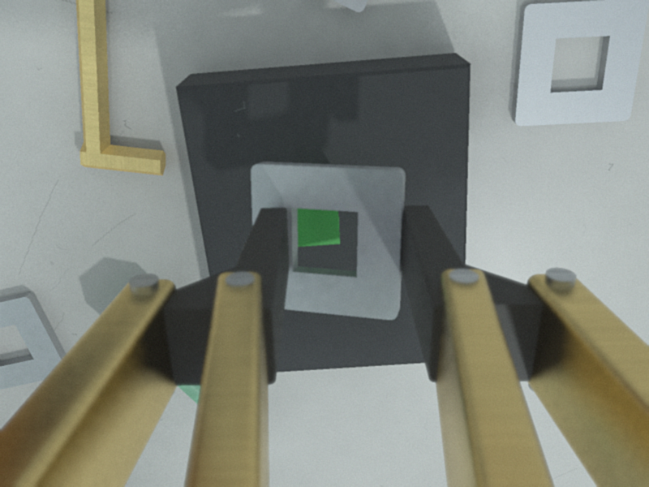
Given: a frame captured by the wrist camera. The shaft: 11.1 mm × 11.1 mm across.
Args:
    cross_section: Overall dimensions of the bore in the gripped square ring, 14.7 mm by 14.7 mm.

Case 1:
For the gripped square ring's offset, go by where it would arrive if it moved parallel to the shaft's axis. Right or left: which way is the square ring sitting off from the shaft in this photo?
right
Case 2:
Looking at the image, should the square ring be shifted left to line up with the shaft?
Yes
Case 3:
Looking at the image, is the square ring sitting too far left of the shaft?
No
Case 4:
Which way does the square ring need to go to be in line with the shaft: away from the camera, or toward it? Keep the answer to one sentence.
It needs to go away from the camera.
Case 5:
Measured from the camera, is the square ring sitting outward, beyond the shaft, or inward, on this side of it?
Inward
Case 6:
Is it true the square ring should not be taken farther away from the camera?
No
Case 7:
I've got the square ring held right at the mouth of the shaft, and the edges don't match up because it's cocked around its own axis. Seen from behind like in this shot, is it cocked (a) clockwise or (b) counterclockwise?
a
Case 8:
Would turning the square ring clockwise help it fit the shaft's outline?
No.
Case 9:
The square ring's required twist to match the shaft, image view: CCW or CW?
CCW
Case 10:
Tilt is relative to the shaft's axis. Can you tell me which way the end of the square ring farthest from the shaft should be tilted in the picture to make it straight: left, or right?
Right
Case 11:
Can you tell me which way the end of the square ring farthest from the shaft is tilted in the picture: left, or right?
Left
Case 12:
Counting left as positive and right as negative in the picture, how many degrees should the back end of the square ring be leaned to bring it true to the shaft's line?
-14°
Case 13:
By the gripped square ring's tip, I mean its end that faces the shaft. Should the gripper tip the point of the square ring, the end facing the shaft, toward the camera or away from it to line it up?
Toward the camera
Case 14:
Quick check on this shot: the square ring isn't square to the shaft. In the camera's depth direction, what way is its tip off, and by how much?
Away from the camera, 9°
